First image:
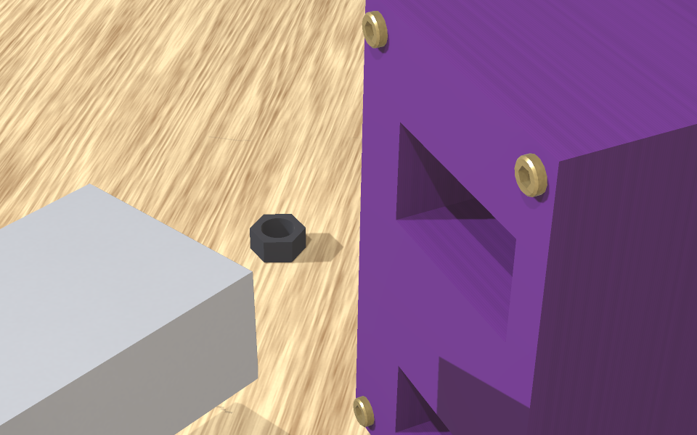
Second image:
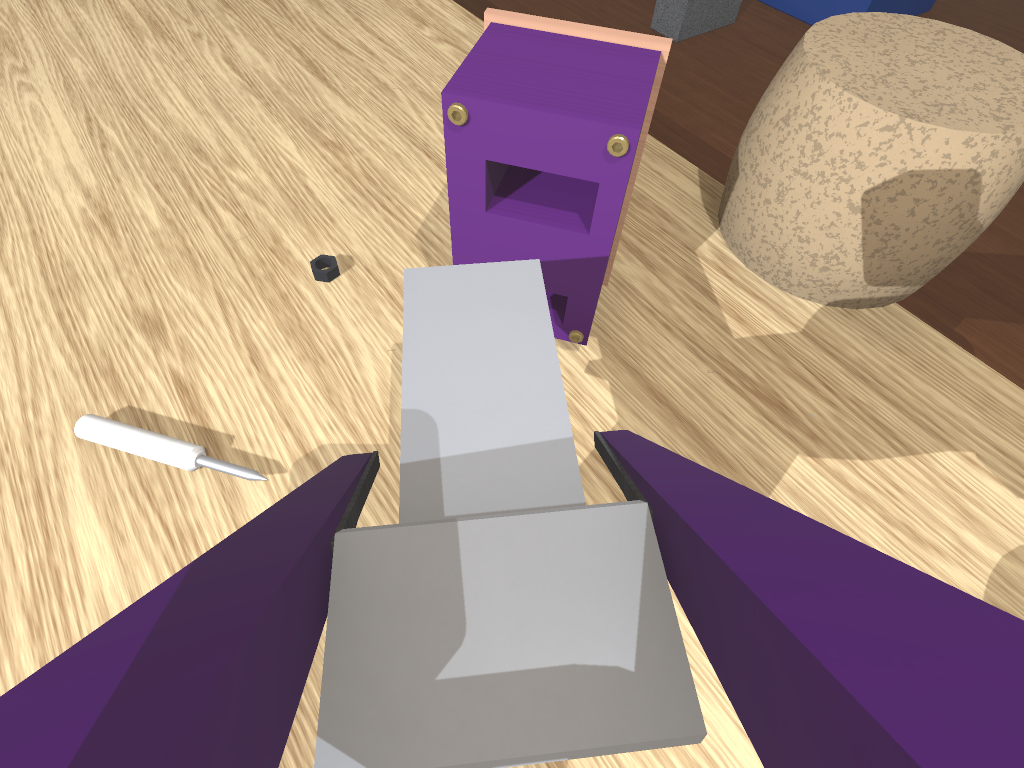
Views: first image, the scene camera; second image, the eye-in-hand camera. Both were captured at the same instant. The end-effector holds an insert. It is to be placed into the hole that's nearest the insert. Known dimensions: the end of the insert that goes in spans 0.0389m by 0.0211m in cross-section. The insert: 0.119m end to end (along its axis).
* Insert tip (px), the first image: (177,275)
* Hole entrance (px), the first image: (451,228)
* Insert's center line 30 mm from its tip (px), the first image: (31,361)
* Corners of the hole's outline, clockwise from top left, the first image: (400,121), (516,239), (505,342), (395,220)
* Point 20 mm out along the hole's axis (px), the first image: (347,258)
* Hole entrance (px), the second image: (539,198)
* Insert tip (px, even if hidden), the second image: (474,287)
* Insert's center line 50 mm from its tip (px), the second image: (486,429)
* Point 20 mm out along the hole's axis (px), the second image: (524,234)
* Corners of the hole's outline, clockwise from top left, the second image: (485,159), (599,183), (589,235), (485,212)
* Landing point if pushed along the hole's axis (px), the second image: (515,195)
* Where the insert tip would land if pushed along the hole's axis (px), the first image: (427,206)
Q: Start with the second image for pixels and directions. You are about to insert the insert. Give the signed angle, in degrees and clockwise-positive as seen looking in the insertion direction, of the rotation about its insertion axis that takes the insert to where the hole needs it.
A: +3°
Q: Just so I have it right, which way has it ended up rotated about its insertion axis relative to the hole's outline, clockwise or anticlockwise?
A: Anticlockwise
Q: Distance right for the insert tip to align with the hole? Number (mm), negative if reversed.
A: 8.0
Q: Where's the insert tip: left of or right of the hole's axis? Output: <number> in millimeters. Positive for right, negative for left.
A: -8.0
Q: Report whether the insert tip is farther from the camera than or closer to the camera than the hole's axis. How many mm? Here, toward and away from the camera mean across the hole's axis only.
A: Farther, 3.0 mm
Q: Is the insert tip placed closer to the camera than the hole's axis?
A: No
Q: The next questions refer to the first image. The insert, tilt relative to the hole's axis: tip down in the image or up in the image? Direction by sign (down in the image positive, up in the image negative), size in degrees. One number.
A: -13
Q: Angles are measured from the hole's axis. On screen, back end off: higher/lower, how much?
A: Lower, 13°
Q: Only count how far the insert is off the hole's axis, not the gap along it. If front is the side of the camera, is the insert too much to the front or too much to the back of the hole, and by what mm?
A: Too much to the back, 7.0 mm.
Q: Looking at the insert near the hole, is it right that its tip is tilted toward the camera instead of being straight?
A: No
